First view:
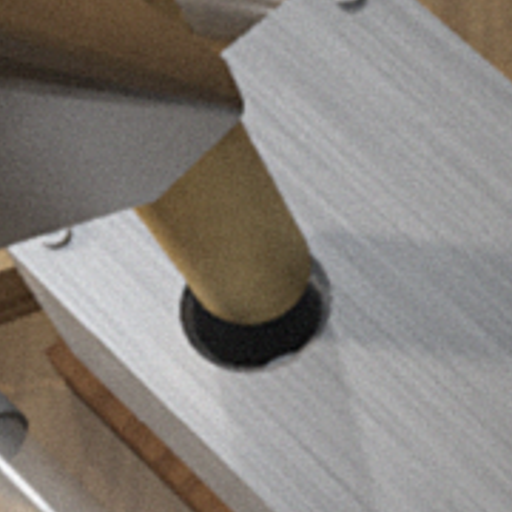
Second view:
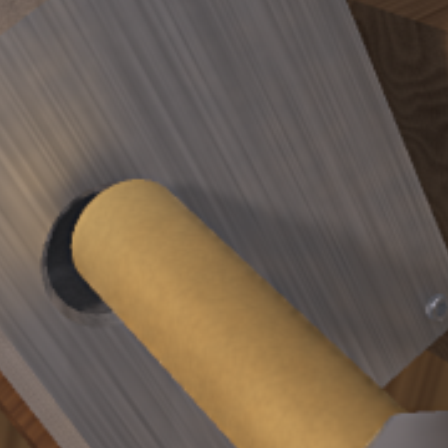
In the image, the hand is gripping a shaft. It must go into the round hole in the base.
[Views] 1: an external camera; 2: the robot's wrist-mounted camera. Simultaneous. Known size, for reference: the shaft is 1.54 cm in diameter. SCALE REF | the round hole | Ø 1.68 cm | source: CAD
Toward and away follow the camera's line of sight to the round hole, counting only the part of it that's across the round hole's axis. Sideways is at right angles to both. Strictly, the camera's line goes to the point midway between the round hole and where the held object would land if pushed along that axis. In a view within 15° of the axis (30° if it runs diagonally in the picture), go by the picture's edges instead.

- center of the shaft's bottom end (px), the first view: (250, 265)
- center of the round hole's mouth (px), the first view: (255, 303)
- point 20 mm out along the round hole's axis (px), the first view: (220, 227)
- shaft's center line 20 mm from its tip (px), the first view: (214, 209)
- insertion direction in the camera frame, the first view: [0.02, 0.37, 0.93]
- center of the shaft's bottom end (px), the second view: (127, 236)
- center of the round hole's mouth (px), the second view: (111, 256)
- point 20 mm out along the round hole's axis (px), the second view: (191, 311)
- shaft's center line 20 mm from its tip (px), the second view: (205, 314)
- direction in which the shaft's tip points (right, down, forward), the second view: [-0.54, -0.57, 0.62]
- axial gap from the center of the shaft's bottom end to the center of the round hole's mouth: 3.3 mm
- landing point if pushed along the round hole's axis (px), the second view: (115, 228)
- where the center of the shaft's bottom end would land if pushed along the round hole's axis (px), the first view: (255, 277)

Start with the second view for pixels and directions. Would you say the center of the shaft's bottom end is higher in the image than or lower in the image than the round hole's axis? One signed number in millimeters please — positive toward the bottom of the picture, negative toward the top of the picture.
-3.4

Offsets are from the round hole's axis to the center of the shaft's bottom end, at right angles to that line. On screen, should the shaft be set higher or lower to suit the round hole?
lower

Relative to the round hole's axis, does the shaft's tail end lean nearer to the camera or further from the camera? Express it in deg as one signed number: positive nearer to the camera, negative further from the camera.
-4

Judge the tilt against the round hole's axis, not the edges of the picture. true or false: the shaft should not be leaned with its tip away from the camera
false

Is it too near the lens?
Yes

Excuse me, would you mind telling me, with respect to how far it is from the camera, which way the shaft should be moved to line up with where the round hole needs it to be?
Farther from the camera

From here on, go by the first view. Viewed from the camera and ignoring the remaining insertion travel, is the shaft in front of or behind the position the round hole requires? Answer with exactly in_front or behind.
behind

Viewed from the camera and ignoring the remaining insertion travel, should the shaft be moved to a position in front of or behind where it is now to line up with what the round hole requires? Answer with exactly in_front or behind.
in_front

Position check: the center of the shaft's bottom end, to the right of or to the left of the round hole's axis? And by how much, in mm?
1.4 mm right

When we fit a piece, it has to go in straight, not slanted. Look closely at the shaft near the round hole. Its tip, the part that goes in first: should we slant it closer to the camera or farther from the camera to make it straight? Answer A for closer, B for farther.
A

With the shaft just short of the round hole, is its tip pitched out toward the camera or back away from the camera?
Back away from the camera
